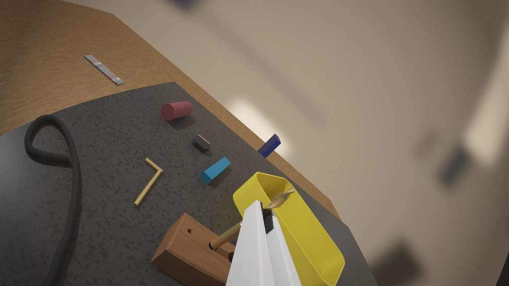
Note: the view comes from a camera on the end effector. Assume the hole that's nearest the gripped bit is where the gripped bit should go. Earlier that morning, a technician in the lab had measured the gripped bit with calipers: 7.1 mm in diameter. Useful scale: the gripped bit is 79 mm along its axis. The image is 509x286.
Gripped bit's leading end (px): [213, 245]
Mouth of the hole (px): [213, 246]
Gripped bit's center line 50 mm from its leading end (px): [259, 214]
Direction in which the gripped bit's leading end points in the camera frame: [-0.71, 0.66, 0.24]
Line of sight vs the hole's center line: 45°
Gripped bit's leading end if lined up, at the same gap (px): [214, 245]
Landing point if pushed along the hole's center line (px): [212, 246]
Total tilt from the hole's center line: 3°
